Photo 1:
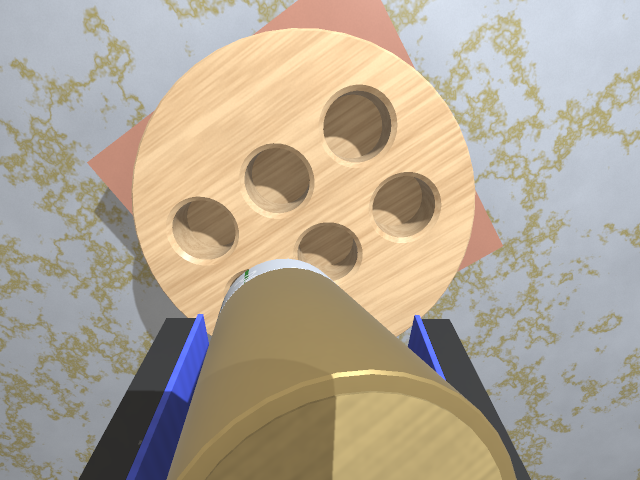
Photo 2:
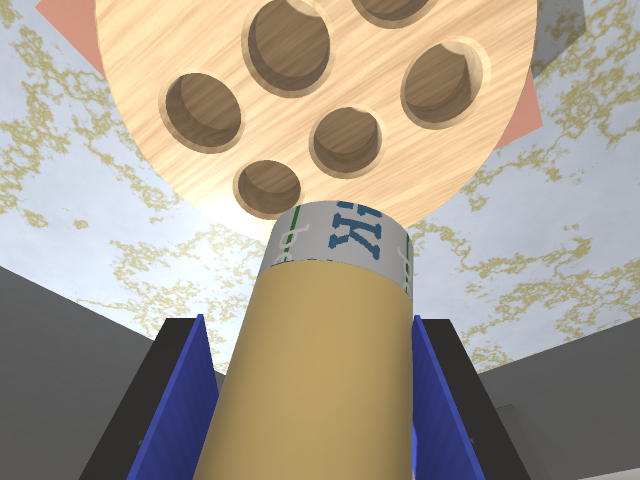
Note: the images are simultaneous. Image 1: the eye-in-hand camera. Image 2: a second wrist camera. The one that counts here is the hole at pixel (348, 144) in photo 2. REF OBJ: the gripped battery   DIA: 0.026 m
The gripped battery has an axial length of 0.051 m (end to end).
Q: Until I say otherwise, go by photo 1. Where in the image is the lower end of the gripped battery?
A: (283, 319)

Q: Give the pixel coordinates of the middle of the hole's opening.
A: (276, 182)

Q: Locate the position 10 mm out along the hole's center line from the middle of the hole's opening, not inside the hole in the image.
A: (274, 186)

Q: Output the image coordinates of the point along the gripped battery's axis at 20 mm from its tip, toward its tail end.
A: (295, 361)

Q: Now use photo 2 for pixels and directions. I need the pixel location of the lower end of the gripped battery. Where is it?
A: (340, 247)

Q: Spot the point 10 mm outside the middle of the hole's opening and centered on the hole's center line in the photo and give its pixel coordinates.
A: (350, 155)

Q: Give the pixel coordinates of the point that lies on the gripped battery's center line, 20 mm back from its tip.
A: (323, 354)

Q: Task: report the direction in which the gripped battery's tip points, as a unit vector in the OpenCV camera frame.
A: [0.16, -0.80, 0.58]

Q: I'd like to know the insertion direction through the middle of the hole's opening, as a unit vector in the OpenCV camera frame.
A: [-0.01, -0.64, 0.76]

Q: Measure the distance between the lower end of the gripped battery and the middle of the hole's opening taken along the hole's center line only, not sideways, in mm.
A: 80.0

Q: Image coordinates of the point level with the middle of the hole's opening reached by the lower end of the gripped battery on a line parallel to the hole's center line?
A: (327, 103)

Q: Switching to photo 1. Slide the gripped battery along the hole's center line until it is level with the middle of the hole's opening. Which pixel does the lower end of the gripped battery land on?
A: (298, 218)

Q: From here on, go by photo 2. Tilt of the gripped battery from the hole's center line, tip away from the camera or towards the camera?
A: towards

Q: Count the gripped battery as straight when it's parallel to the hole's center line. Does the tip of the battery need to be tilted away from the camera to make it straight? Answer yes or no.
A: yes

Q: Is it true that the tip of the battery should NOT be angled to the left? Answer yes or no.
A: no

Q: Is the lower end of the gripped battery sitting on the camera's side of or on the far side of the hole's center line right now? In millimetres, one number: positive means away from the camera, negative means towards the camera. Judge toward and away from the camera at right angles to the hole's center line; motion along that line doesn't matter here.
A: -17.0

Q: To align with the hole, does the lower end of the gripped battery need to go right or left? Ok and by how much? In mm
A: 5.6 mm right

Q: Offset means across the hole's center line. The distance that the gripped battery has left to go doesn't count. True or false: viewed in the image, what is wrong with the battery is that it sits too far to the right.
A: False
